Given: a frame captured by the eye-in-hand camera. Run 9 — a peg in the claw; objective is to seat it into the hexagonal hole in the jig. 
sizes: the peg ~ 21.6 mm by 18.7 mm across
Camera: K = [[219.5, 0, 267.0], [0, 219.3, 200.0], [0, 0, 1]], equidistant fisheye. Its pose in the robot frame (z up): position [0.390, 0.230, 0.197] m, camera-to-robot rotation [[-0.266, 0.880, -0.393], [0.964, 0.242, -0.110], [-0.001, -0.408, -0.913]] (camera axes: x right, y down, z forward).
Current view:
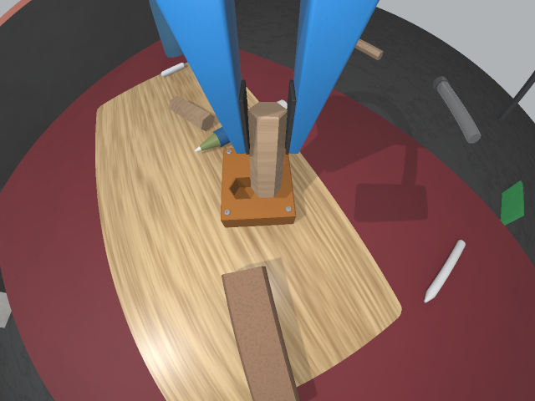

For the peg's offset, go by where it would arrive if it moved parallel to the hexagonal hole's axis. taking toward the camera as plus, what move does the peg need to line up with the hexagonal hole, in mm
-10.4 mm
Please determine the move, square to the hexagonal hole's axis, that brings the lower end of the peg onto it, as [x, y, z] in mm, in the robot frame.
[-2.9, -19.7, 0.0]
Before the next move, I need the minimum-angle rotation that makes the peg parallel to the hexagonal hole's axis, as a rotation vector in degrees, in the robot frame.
[-2, 14, 0]
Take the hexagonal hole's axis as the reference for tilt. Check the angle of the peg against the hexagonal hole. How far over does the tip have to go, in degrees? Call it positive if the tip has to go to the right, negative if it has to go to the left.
+3°
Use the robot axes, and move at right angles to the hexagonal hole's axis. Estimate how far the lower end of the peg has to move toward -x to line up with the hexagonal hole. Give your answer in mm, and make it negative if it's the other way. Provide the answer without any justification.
+2.9
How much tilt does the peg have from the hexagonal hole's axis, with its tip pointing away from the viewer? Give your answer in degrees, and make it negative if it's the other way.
-14
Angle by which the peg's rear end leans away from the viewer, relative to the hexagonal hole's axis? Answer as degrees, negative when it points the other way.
+14
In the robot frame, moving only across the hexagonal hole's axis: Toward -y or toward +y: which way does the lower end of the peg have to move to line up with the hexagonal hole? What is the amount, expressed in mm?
-y, 19.7 mm
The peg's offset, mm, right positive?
17.0 mm
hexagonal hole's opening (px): [243, 187]
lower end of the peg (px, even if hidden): [265, 188]
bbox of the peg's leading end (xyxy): [253, 179, 278, 197]
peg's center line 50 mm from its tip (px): [267, 129]
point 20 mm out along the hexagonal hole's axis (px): [240, 174]
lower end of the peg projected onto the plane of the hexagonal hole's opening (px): [266, 196]
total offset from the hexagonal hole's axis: 19.9 mm
